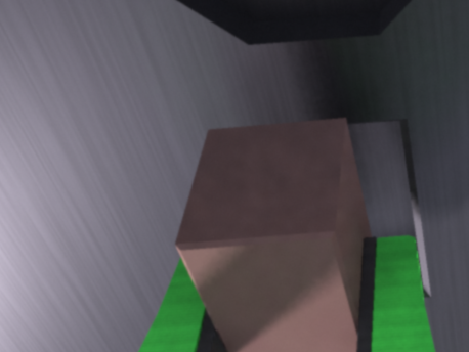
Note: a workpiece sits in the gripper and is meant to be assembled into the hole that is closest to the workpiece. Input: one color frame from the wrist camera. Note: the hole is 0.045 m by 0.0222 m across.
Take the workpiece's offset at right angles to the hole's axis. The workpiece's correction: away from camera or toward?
Away from the camera.

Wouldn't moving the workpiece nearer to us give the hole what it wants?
No

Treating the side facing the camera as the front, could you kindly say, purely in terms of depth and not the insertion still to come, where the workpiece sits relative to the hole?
In front of it

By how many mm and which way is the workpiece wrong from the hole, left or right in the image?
8.5 mm left

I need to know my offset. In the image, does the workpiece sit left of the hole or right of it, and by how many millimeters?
Left of it, 8.5 mm

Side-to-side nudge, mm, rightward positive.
8.5 mm
